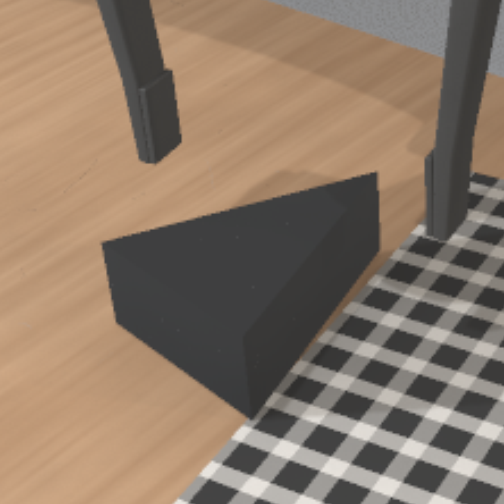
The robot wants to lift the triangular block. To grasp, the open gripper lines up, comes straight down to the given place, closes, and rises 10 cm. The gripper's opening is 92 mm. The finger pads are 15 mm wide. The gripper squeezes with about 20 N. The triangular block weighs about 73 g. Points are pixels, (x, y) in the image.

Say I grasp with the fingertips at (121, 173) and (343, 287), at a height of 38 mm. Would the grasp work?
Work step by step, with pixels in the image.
Way in: clear.
Between the pads: nothing. They close 7 mm short of it.
Answer: No
